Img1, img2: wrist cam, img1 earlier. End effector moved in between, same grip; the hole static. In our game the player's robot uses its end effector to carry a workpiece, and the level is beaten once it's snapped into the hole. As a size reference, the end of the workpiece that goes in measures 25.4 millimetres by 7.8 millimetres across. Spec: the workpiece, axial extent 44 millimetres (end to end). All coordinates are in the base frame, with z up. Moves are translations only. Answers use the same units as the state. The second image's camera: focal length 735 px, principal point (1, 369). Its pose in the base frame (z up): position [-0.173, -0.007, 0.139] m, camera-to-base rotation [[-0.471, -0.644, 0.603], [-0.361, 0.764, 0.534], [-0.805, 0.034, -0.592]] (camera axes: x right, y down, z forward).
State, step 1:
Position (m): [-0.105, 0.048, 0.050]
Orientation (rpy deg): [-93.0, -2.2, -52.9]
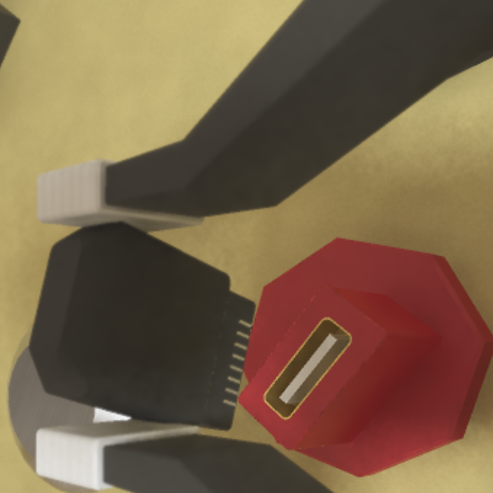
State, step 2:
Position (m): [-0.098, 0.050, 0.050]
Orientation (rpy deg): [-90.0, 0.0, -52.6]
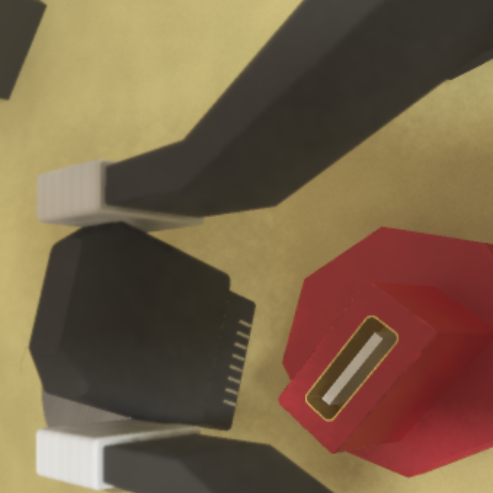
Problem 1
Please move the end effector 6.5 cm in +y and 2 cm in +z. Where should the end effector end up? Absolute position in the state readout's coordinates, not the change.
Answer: [-0.098, 0.115, 0.070]
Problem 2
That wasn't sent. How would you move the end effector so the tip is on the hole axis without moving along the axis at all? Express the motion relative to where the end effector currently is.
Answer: [0.000, 0.003, 0.000]
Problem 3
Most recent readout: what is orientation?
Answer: [-90.0, 0.0, -52.6]
